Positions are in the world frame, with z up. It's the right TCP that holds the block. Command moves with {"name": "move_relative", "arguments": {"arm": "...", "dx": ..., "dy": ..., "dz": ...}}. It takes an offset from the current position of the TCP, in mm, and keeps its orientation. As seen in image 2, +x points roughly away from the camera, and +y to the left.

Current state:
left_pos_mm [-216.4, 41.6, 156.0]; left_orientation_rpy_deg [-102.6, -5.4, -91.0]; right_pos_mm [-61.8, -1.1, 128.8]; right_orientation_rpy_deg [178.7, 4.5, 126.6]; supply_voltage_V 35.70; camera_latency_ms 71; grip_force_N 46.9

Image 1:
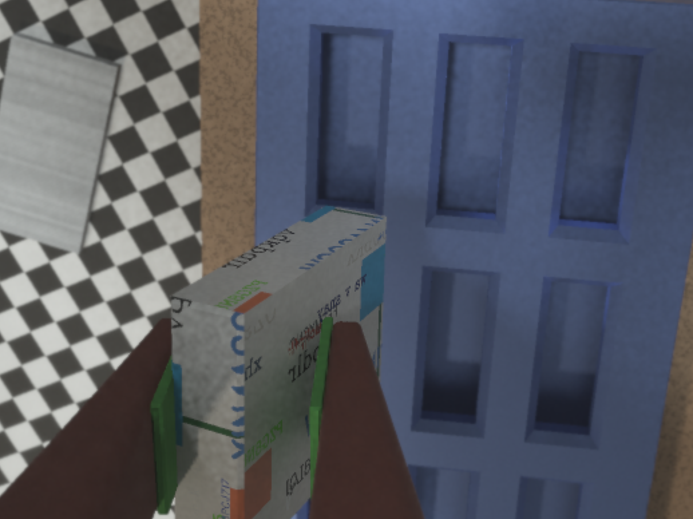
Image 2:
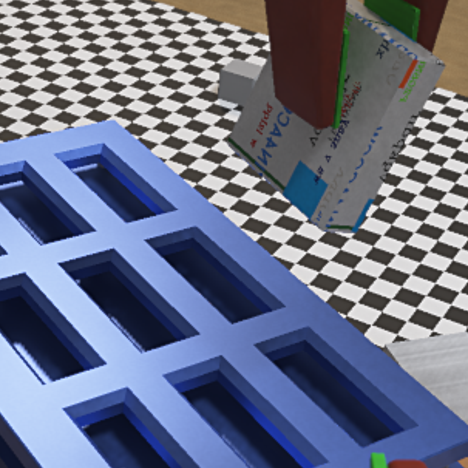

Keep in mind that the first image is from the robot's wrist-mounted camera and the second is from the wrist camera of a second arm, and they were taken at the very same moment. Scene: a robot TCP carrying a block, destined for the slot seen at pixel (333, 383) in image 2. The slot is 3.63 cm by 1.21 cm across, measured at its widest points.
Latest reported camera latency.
71 ms
